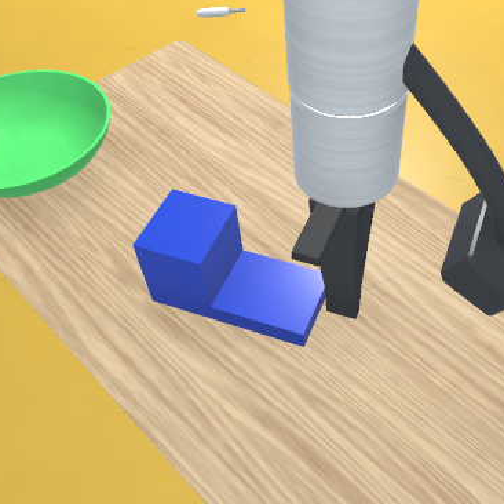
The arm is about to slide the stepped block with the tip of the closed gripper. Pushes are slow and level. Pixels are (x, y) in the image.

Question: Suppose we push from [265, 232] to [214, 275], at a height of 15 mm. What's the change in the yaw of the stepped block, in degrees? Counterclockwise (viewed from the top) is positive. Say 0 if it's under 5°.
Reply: 0
